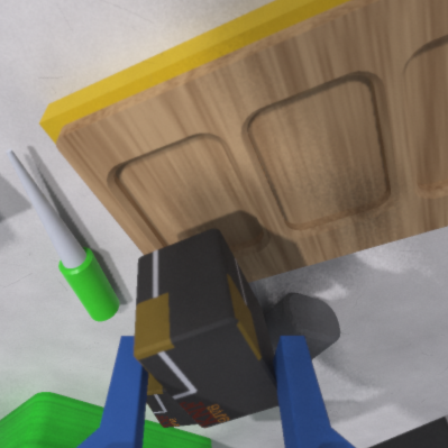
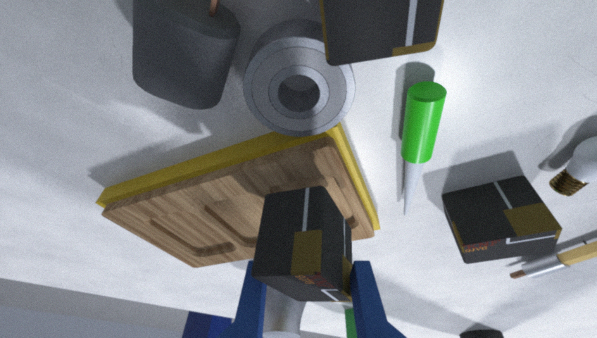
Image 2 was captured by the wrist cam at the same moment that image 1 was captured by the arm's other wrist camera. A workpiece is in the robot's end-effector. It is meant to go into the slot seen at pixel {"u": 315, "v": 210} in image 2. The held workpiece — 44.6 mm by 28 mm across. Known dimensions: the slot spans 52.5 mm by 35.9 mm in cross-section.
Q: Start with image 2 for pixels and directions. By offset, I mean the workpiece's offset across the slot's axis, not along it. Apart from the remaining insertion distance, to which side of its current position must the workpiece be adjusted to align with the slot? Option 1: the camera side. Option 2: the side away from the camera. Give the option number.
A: 2

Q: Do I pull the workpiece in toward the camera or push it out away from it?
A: Push it out away from the camera, 19.9 mm.

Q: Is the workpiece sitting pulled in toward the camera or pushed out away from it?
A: Pulled in toward the camera, 19.9 mm.

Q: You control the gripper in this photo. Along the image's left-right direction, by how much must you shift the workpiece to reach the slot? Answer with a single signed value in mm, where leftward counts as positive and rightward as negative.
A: -1.8 mm

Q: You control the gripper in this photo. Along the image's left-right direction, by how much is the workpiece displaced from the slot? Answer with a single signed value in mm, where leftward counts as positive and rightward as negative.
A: +1.8 mm

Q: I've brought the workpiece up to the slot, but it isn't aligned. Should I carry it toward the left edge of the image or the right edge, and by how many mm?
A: The right edge, 1.8 mm

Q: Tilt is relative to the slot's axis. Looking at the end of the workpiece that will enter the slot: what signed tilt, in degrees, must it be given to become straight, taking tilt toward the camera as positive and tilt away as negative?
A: -6°

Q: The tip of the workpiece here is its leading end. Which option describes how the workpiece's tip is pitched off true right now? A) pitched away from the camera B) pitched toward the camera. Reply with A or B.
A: B

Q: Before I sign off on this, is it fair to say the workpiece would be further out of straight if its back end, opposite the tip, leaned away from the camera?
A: Yes

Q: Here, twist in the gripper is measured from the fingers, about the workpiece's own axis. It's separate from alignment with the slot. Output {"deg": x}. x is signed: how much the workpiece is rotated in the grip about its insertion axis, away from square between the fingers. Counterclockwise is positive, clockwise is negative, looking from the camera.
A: {"deg": 24}

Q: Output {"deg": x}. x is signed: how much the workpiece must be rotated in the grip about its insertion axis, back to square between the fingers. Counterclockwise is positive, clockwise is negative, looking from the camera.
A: {"deg": -24}

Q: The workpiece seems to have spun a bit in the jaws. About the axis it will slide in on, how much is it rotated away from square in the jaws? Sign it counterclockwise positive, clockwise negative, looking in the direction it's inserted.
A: 24°

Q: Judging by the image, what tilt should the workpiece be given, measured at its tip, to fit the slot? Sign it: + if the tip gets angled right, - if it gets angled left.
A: -4°

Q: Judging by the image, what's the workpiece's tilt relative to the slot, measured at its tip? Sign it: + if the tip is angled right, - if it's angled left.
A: 4°

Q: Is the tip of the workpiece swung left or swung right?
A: It's swung right.
